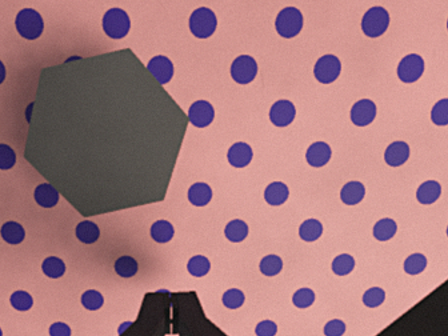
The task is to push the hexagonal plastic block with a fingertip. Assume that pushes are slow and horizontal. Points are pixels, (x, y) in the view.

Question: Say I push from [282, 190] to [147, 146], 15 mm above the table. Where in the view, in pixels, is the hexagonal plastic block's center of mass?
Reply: [112, 137]

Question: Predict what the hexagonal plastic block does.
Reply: It slides along with almost no turn.
